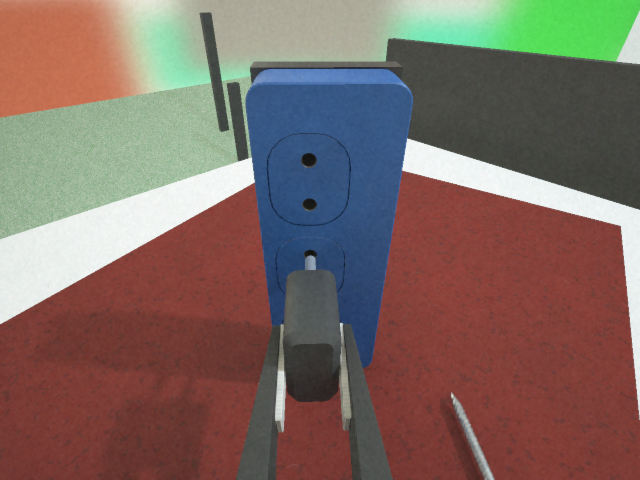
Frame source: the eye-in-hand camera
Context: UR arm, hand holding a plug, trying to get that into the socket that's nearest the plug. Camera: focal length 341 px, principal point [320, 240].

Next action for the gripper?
It's lined up and straight, so guide it straight in.

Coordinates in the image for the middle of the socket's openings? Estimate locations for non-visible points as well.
[310, 270]

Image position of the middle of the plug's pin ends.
[310, 274]

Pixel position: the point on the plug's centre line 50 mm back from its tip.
[312, 373]

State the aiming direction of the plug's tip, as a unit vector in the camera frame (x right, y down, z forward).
[-0.03, -0.60, 0.80]

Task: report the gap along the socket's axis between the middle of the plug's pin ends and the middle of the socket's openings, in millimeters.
2.3 mm

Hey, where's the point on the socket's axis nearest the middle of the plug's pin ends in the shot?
[310, 274]

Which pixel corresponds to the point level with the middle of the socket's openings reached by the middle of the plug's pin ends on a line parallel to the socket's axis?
[310, 271]

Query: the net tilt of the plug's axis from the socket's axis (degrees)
0°
